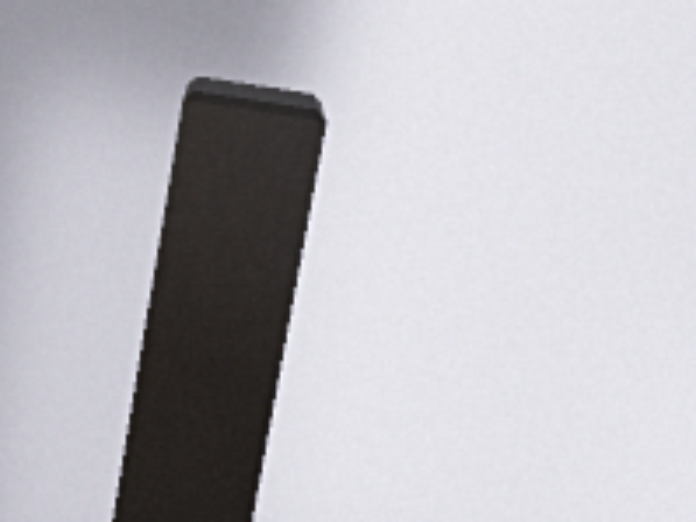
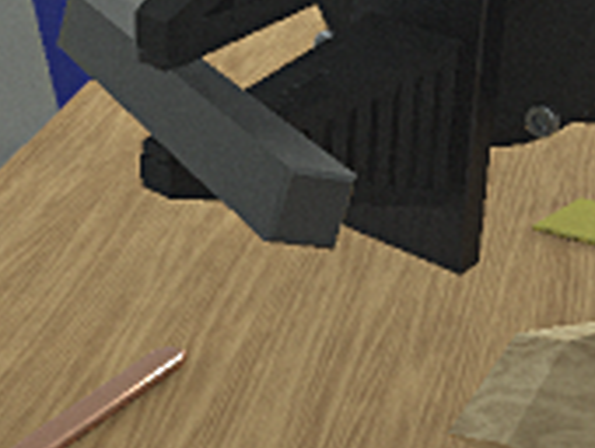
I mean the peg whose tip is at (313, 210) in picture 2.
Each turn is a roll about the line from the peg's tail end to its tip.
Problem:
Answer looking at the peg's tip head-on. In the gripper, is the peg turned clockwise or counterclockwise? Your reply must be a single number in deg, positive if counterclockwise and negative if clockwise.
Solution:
-19
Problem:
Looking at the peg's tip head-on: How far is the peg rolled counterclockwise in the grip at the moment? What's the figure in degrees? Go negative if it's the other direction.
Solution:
-19
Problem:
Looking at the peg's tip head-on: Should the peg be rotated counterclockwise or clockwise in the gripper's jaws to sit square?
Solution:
Counterclockwise
